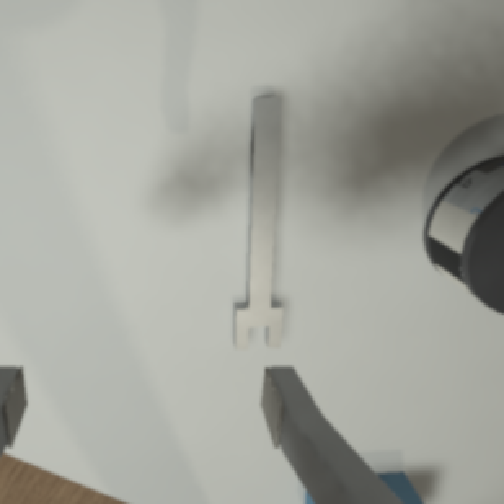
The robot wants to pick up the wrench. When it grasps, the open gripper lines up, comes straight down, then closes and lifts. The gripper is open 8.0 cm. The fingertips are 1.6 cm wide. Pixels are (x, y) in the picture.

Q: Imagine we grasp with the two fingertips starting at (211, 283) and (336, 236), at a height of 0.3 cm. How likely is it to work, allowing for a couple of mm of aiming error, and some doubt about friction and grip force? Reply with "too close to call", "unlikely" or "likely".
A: likely
